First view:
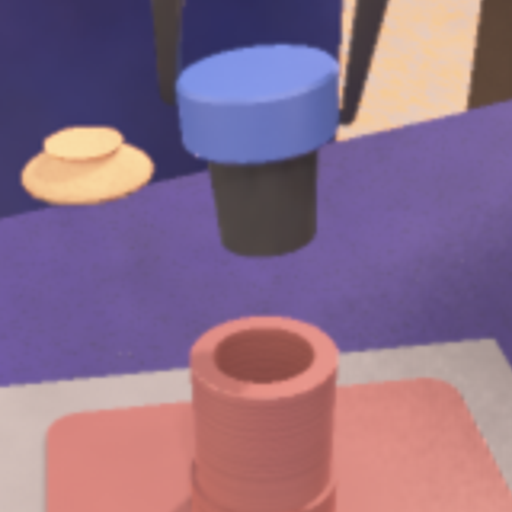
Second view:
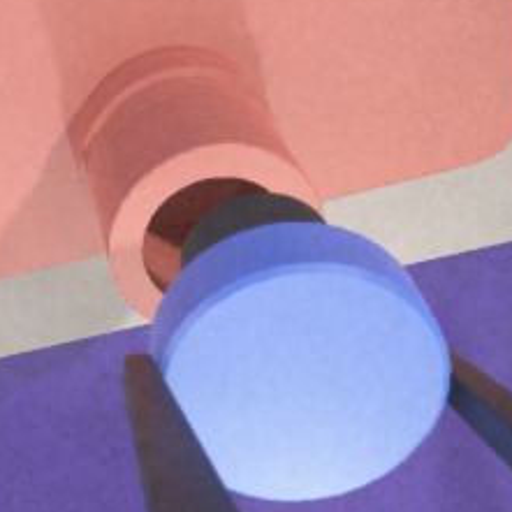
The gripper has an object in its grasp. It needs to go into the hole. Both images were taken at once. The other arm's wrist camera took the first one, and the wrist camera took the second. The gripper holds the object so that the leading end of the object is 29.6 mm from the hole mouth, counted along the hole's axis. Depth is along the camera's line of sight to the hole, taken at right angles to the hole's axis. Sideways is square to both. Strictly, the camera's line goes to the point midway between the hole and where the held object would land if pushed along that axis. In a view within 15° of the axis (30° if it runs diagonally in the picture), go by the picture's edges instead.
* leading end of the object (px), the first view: [268, 235]
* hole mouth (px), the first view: [263, 354]
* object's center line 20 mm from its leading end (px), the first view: [262, 160]
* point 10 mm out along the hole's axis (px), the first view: [263, 322]
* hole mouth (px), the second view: [216, 244]
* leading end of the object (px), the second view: [256, 262]
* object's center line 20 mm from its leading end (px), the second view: [276, 319]
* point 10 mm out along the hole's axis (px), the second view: [226, 268]
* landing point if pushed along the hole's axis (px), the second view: [222, 192]
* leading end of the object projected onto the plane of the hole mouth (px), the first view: [267, 333]
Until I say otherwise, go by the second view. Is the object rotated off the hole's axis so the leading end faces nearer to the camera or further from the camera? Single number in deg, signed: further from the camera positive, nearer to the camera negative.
3
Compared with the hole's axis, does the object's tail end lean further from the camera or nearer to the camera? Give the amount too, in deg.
3 degrees nearer
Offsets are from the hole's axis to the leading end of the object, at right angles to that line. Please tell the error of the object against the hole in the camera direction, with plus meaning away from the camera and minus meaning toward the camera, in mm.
-10 mm
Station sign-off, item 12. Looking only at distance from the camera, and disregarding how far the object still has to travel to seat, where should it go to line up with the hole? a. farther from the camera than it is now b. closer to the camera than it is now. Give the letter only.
a
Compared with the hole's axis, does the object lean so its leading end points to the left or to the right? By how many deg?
3 degrees right
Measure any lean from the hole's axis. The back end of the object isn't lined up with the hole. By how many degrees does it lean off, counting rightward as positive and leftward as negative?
-3°
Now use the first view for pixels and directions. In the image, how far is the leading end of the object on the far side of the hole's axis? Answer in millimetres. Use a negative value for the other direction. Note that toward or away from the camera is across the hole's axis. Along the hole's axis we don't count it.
11
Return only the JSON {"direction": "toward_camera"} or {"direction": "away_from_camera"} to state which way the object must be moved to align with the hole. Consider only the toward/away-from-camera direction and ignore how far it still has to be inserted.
{"direction": "toward_camera"}
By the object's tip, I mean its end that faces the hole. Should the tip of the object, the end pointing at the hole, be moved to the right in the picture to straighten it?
No
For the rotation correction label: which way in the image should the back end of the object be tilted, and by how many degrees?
Right, 4°
